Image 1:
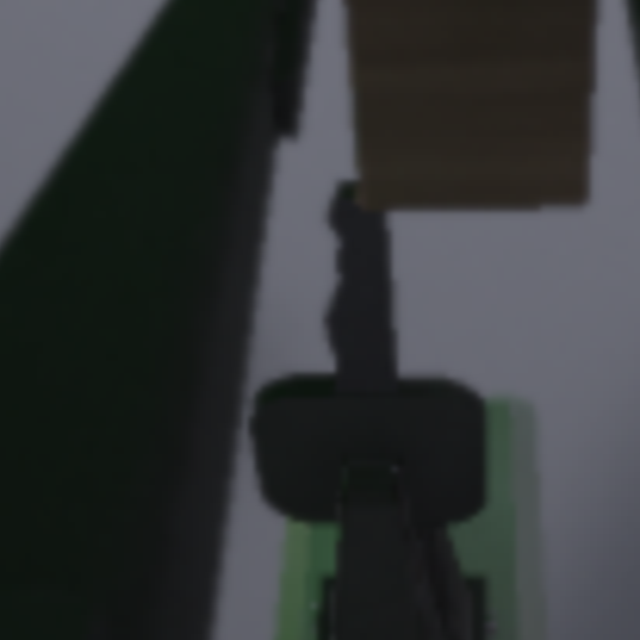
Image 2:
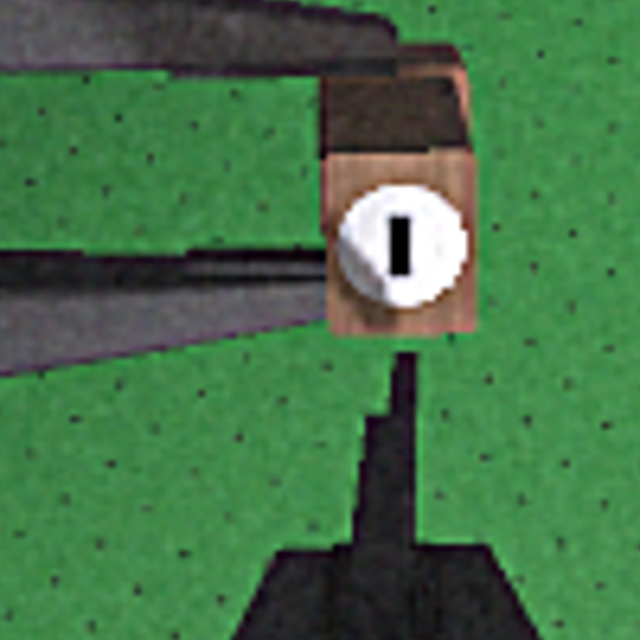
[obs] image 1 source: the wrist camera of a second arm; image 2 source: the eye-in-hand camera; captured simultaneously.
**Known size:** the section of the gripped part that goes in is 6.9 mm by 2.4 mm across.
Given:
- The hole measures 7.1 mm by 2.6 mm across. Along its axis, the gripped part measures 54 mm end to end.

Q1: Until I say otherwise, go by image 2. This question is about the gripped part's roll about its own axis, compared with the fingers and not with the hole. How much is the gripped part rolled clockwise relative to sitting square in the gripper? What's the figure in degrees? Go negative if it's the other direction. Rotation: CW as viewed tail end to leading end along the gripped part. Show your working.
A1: Across its leading end, its midline runs from (395, 371) to (419, 370)
Square in the fingers, that would run from (395, 371) to (419, 370)
So it's rolled about 0°
Answer: 0
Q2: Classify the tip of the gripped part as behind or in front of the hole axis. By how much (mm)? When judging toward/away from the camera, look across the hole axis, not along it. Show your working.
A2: Image 2: leading end at (407, 371), hole at (400, 246)
Image 1: leading end at (348, 189), hole at (473, 151)
Let g be the gap along the axis, d the offset away from image 2's camera, and s the offset to the right in image 2
s ≈ -0.2 mm
In image 2 it looks 12.6 mm out along the axis: 0.35 g + 0.94 d = 12.6
In image 1 it looks 3.7 mm out along the axis: 0.71 g - 0.03 d - 0.7 s = 3.7
Solving: g = 5.5 mm, d = 11.4 mm
Answer: Behind, 11.4 mm
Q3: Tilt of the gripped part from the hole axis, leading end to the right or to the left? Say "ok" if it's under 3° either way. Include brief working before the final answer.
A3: Leading end at (407, 371)
30 mm back along its center line: (394, 522)
If it were straight, that would be at (418, 523)
The difference has a component of 23.8 px to the left
At about 12.23 px/mm, that's 23.8 / 12.23 = 1.9 mm
Its tail end leans asin(1.9 / 30) = 4° that way, so its leading end points to the right
Answer: Right
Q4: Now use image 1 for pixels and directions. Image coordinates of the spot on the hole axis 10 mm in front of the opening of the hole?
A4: (474, 224)
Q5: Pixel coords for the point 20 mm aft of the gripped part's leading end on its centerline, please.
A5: (360, 330)
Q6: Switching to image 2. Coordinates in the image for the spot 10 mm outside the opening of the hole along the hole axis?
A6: (403, 282)
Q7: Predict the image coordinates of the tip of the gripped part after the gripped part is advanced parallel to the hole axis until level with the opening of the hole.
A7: (406, 348)
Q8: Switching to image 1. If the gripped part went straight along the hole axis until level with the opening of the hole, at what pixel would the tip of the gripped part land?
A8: (345, 148)
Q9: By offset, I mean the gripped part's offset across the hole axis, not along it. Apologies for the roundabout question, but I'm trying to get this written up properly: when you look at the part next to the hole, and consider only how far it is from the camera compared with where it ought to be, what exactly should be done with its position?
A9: Move it closer to the camera
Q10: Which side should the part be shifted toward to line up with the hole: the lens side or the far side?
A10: the lens side
